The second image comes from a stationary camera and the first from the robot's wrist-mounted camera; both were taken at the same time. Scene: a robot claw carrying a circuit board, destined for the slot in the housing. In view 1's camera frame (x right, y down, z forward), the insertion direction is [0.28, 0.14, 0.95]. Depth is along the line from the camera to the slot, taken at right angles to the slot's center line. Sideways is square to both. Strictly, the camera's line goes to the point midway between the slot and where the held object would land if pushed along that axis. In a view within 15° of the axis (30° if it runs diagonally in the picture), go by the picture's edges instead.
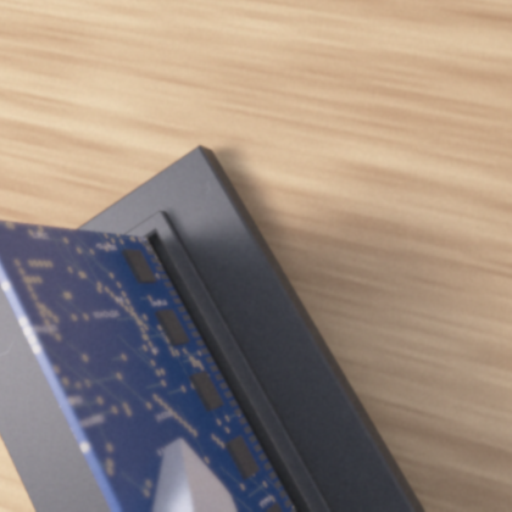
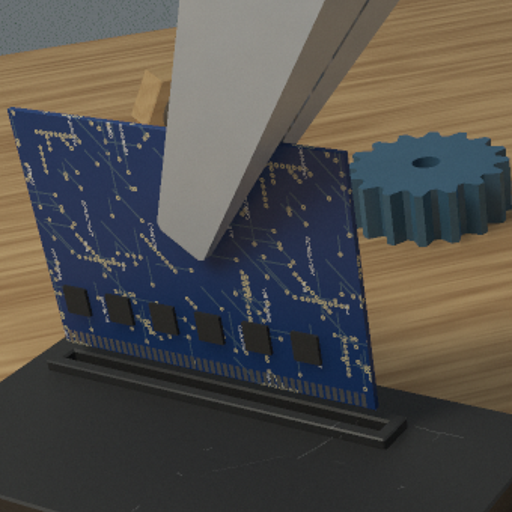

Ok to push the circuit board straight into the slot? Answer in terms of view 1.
Yes. It's lined up and straight, so slide it straight in.
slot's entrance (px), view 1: (257, 433)
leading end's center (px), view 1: (251, 436)
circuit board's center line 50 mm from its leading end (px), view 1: (156, 489)
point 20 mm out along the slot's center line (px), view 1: (227, 450)
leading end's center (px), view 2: (214, 372)
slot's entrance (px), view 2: (216, 386)
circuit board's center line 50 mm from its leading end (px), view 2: (177, 186)
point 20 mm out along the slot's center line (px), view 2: (203, 316)
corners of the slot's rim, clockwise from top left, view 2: (66, 356), (75, 350), (384, 420), (377, 428)
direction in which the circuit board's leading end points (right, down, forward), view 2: [0.08, 0.83, 0.55]
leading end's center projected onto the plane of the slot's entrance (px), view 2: (216, 386)
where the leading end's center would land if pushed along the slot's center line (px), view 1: (257, 433)
